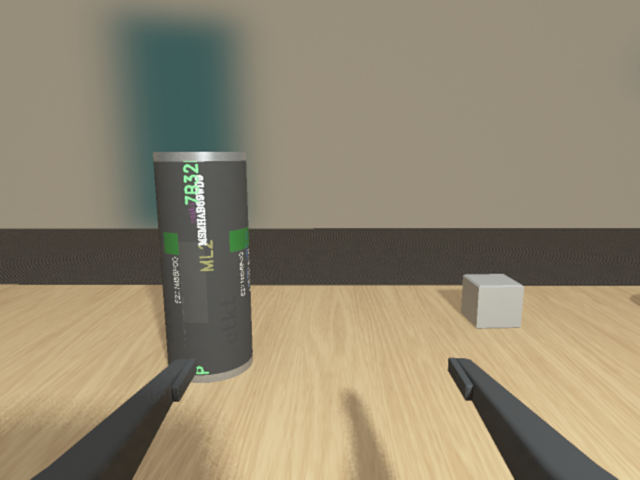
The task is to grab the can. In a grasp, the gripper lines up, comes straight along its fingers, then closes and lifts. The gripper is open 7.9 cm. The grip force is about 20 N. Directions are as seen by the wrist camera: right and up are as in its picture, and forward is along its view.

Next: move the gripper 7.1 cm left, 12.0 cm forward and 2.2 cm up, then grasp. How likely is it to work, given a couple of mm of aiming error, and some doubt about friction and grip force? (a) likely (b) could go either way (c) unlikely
c
